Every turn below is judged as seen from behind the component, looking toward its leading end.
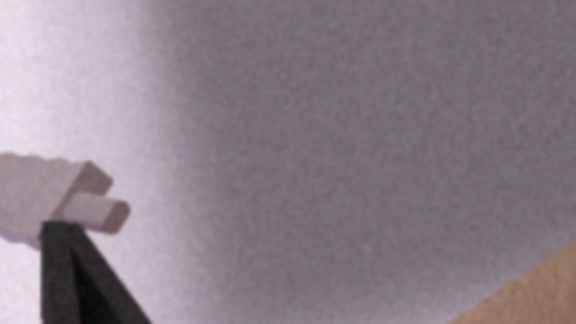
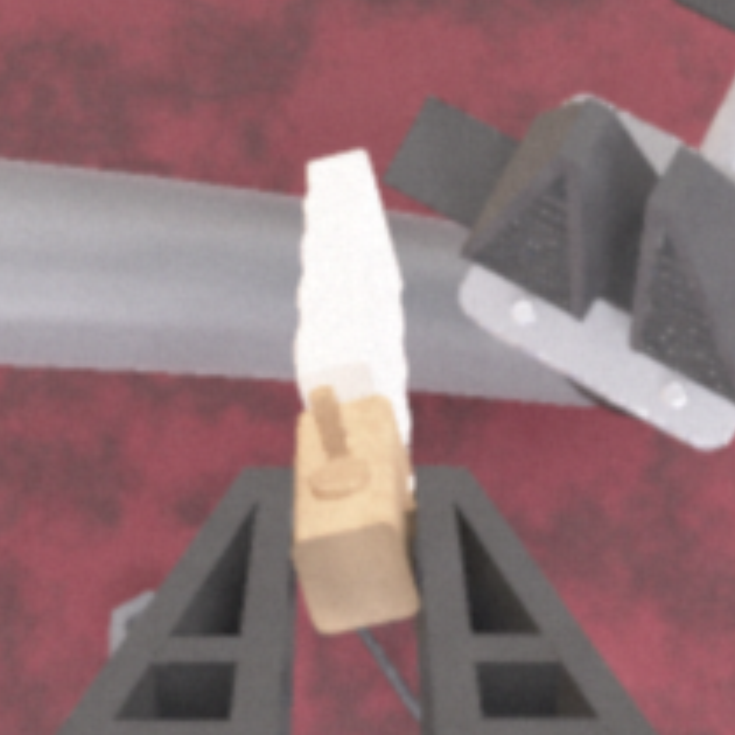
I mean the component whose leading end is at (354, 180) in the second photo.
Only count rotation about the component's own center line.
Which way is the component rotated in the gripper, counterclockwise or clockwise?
counterclockwise
